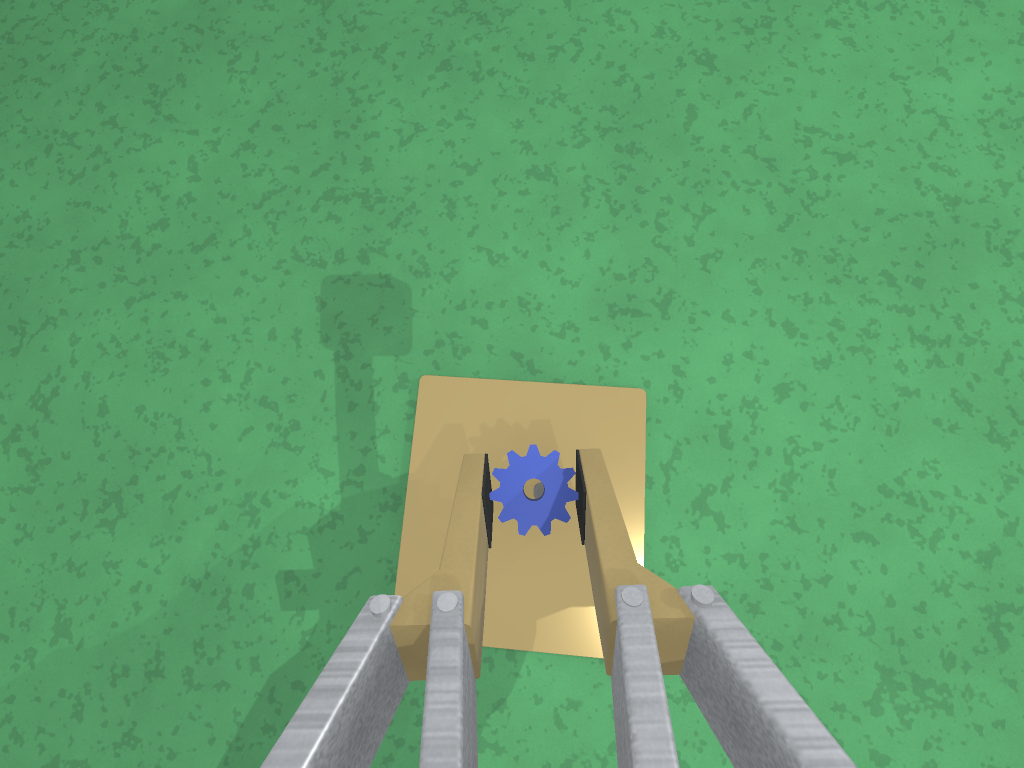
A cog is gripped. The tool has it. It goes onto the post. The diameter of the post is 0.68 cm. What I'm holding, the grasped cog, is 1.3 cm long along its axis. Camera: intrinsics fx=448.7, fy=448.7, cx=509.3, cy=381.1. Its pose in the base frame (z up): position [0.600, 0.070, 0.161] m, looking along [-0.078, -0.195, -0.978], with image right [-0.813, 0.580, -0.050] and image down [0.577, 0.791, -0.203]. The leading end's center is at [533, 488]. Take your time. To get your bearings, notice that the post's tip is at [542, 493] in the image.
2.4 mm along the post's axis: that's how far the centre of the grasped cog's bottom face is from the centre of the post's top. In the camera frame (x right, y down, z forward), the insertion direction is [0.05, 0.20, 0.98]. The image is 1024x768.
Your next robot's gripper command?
Move the cog 3.2 mm to the right and 1.6 mm toward the bottom of the picture. Then guide it straight on.
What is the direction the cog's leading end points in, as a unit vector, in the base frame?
[0.00, 0.00, -1.00]
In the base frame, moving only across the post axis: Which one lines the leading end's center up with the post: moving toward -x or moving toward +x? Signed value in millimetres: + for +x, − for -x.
-1.7
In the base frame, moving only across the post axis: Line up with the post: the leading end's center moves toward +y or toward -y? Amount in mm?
3.2 mm +y
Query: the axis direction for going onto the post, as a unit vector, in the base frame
[0.00, 0.00, -1.00]
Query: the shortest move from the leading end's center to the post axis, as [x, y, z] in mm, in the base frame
[-1.7, 3.2, 0.0]
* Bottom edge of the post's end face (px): [543, 499]
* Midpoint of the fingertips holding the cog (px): [533, 478]
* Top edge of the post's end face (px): [542, 487]
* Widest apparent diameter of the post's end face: 12 px
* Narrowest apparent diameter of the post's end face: 12 px
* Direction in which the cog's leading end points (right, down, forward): [0.05, 0.20, 0.98]
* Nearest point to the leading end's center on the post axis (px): [543, 493]
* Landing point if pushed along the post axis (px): [533, 488]
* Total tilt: 0 deg
